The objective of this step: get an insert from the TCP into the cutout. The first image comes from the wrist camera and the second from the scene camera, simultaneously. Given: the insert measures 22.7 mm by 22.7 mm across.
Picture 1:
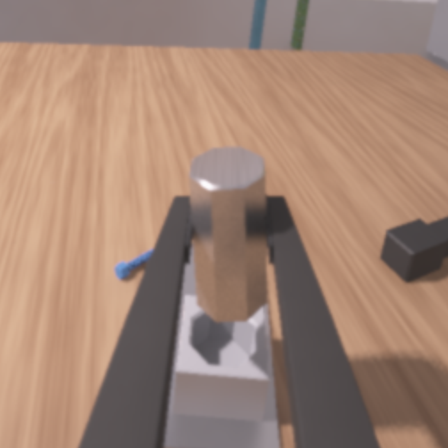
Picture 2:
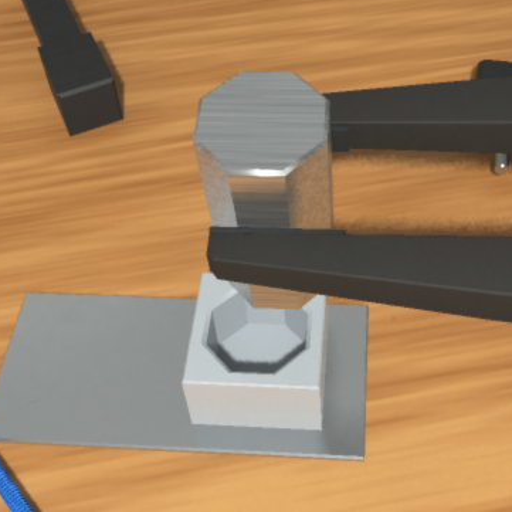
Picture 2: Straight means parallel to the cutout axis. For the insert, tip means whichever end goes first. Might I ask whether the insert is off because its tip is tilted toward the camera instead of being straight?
No
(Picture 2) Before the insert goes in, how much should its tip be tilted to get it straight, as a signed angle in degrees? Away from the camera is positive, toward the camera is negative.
-8°
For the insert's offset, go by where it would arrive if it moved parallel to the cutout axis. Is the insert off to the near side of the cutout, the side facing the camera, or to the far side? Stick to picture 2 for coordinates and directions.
near
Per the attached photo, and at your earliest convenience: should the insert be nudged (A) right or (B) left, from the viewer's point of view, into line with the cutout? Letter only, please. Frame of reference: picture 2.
B
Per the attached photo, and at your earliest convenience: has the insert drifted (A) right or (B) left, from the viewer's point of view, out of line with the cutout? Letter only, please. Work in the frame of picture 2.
A
